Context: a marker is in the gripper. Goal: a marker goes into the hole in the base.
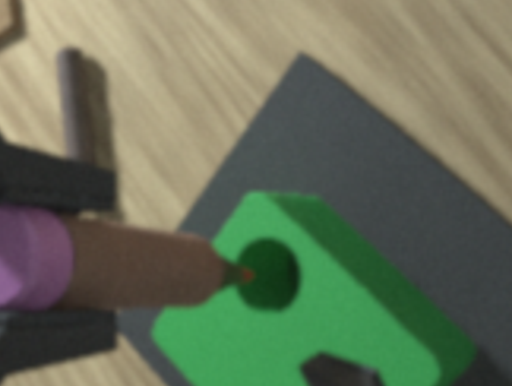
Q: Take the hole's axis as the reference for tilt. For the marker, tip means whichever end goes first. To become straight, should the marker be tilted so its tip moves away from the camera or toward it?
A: It should be tilted so its tip moves toward the camera.

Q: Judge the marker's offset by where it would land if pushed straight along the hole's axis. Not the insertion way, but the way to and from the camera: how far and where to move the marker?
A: 7.1 mm farther from the camera

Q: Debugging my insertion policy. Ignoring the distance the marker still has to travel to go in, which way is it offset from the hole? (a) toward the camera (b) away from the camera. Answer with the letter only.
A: a

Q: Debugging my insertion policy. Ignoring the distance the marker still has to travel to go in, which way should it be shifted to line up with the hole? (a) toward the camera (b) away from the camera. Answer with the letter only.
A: b

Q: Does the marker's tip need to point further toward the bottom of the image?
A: No

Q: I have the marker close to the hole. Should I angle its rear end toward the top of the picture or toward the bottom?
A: Bottom
